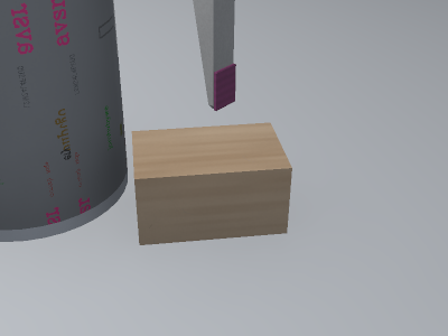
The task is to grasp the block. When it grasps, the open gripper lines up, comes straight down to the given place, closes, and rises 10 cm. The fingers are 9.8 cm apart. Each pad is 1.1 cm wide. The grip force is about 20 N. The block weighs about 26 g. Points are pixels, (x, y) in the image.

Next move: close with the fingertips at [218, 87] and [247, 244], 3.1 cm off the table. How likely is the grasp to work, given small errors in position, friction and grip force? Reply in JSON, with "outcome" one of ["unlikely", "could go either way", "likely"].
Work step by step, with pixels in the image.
Way in: clear.
Between the pads: nothing. They close 0.5 cm short of it.
Answer: {"outcome": "unlikely"}
